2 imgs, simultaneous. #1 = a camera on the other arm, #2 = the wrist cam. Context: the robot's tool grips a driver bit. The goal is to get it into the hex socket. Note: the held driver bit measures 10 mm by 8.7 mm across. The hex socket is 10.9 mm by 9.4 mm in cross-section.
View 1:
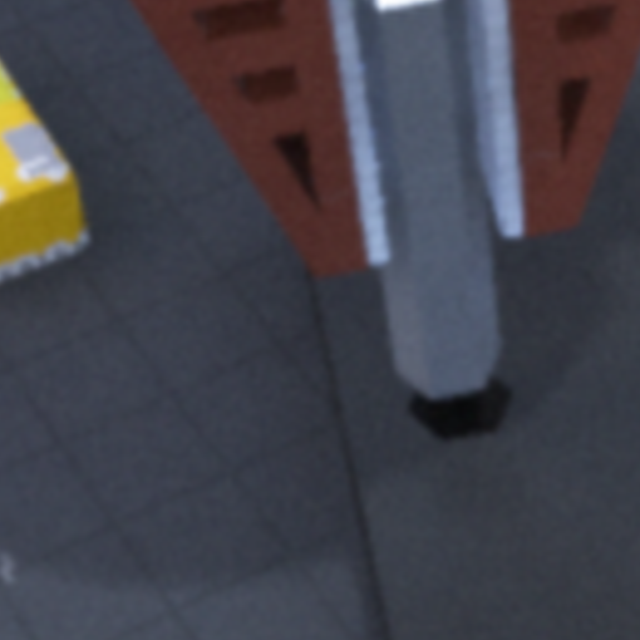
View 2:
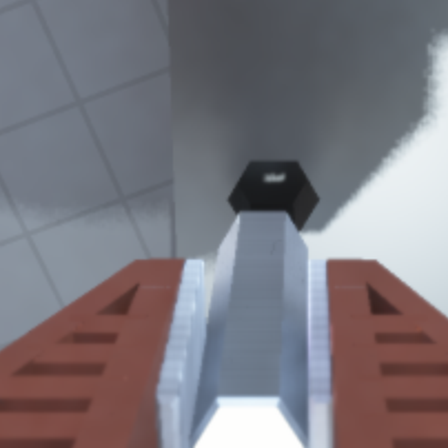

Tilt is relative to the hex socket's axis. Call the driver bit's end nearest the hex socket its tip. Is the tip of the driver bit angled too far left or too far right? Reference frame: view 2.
Too far right
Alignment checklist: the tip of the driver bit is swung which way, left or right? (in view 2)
right
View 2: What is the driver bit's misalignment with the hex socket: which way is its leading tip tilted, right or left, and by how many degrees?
Right, 2.5 degrees
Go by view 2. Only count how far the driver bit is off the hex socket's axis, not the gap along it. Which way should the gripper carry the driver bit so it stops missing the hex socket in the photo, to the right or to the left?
It should carry it to the right.
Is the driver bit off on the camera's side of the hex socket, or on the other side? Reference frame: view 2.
the other side
